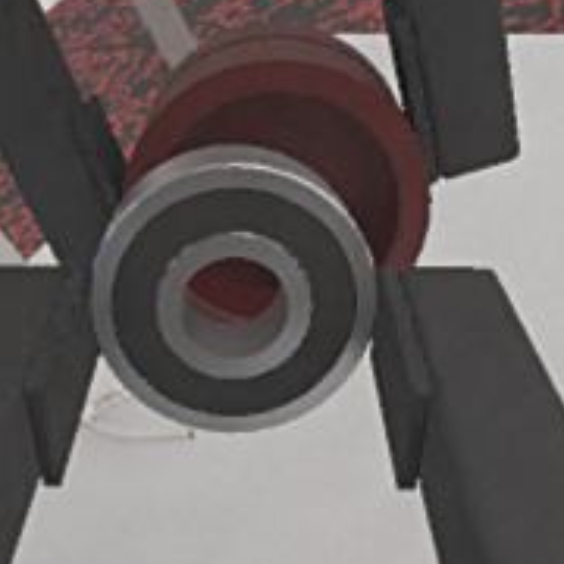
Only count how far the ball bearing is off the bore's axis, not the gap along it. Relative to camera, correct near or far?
Near
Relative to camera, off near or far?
Far
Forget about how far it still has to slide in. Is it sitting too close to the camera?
No
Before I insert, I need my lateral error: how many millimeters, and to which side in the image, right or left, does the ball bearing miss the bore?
5.9 mm, left
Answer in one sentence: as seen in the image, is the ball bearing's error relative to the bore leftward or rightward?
Its error is leftward.
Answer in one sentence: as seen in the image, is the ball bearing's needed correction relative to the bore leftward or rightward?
Its needed correction is rightward.
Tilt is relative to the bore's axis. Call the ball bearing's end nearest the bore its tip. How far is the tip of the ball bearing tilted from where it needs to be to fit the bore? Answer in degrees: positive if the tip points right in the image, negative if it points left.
-3°
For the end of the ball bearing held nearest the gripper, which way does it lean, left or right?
right
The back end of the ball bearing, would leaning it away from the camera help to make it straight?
Yes
